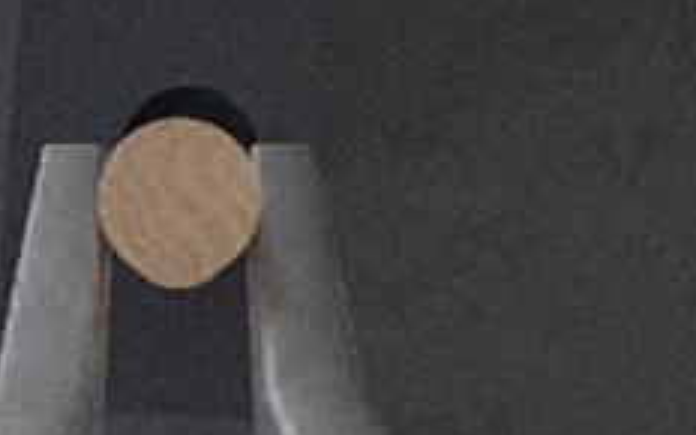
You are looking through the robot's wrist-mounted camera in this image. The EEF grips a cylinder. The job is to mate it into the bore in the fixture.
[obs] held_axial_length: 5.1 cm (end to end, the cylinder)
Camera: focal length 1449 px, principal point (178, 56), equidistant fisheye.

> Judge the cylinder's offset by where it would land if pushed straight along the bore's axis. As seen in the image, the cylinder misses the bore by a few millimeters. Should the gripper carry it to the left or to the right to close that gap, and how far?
To the right, 1.1 mm
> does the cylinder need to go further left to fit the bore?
no
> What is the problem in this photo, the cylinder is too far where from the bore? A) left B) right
A
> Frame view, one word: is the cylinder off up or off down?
down
